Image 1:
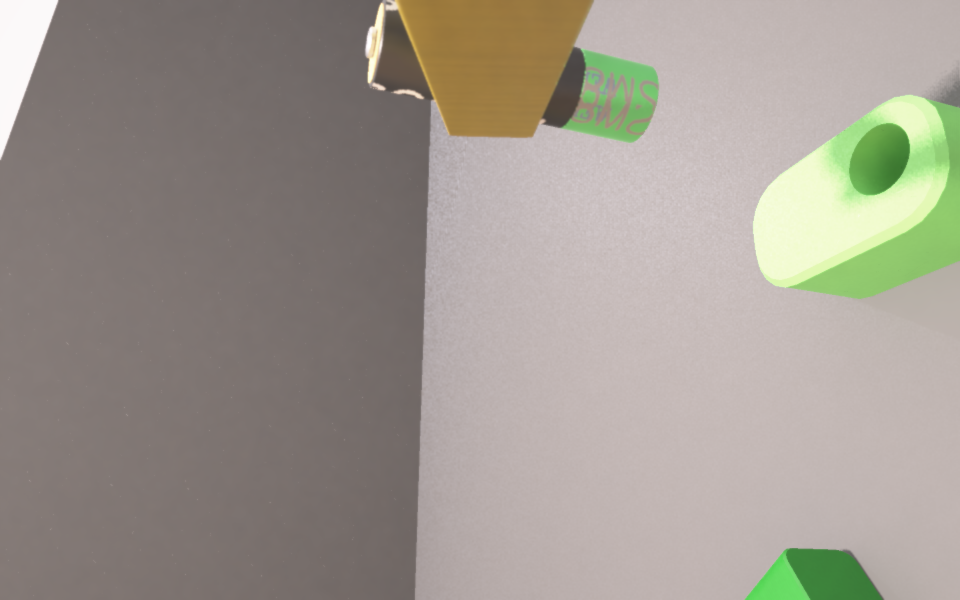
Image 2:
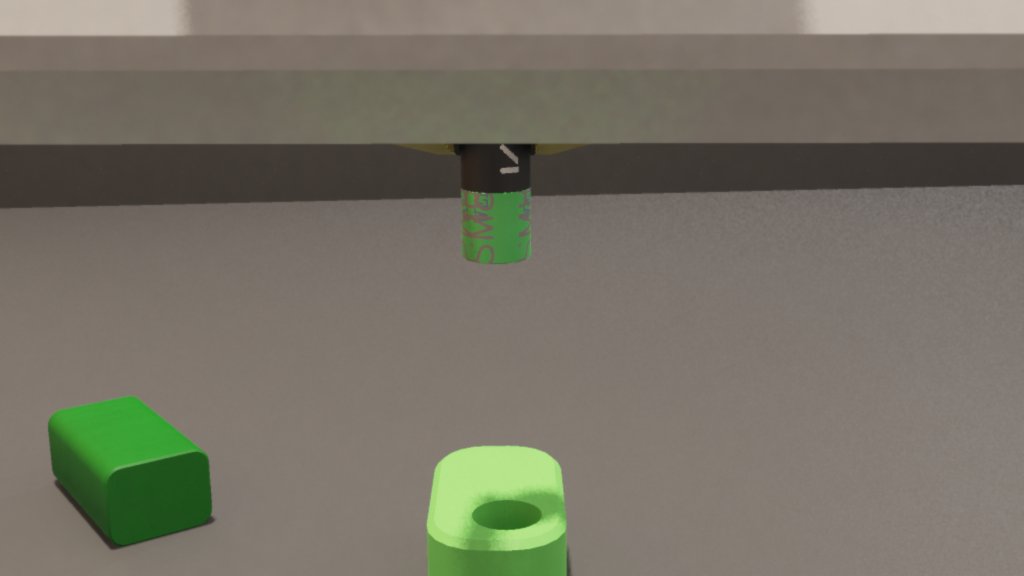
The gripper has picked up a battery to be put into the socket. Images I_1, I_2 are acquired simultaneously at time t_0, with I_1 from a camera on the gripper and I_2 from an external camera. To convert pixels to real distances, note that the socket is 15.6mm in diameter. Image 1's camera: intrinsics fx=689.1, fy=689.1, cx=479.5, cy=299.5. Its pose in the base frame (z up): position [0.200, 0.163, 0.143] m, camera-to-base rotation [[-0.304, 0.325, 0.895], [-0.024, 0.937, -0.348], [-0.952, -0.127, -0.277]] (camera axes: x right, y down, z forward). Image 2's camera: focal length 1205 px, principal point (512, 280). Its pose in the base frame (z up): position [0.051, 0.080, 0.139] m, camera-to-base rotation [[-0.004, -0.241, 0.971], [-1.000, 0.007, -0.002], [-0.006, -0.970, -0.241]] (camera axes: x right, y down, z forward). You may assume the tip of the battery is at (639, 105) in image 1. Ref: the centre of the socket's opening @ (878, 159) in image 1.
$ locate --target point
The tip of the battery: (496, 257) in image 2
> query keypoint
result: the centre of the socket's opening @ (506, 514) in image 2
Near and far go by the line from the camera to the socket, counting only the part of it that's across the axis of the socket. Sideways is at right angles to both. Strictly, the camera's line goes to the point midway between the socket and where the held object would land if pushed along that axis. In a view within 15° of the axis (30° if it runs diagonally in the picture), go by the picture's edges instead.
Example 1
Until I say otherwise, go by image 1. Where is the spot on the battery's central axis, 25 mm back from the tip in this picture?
(515, 76)

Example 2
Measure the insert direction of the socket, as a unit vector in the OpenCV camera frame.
[0.95, 0.13, 0.28]

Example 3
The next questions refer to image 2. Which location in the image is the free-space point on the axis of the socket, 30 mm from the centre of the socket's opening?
(505, 385)

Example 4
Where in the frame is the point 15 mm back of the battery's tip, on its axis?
(495, 185)

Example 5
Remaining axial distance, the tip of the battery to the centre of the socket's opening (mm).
58.9 mm

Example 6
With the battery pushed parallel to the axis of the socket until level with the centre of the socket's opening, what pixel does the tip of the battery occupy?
(498, 518)

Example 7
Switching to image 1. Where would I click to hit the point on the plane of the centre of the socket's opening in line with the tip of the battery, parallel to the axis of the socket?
(886, 162)

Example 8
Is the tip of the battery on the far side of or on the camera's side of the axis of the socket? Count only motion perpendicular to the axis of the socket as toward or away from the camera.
camera's side

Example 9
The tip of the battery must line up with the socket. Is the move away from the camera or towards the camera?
away

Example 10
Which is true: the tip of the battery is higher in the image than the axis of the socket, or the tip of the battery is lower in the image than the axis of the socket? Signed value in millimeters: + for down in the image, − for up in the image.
+0.1
